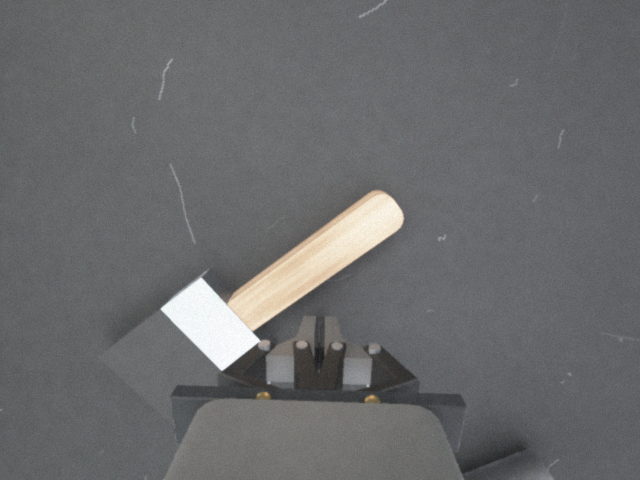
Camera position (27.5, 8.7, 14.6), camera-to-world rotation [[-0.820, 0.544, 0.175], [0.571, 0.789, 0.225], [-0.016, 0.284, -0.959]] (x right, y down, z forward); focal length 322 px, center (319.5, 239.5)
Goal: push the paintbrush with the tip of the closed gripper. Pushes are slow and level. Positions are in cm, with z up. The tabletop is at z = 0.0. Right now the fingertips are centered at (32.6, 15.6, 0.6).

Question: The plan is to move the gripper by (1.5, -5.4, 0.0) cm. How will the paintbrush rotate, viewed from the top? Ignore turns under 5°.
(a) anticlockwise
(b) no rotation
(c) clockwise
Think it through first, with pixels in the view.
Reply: The push goes from (319, 327) to (227, 257).
In the view, it goes mostly left.
The center of mass is at (231, 319).
The push's line passes above the center of mass.
Pushing left, above the center of mass, turns it counterclockwise.
Answer: a

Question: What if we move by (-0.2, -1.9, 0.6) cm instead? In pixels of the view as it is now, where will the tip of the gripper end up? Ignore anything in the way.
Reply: (299, 302)
